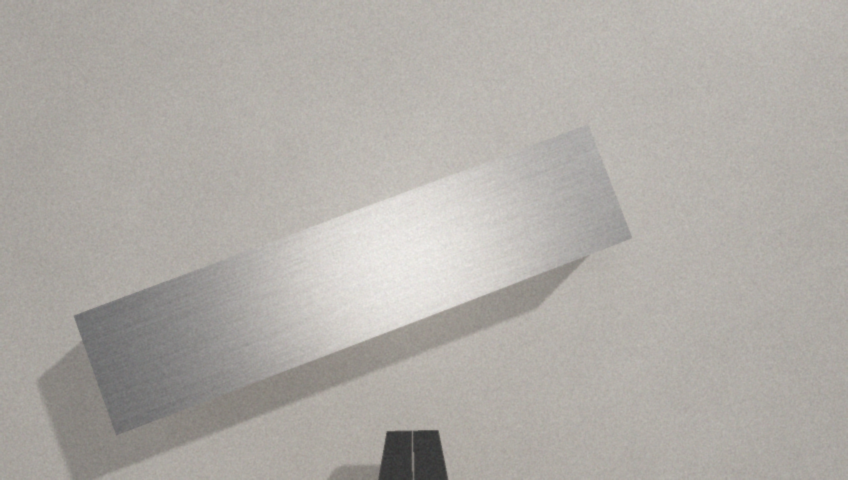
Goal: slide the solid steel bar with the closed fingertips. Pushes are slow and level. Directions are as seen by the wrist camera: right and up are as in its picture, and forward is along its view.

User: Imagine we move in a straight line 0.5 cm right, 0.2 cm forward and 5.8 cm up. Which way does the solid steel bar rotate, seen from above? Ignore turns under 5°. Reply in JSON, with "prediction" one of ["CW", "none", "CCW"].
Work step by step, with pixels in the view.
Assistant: The push goes from (412, 437) to (430, 227).
In the view, it goes mostly up.
The center of mass is at (361, 275).
The push's line passes right of the center of mass.
Pushing up, right of the center of mass, turns it counterclockwise.
Answer: {"prediction": "CCW"}

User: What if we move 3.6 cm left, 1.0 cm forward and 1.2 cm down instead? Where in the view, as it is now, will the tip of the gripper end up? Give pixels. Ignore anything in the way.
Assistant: (292, 463)

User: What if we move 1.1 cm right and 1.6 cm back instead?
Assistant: (454, 462)
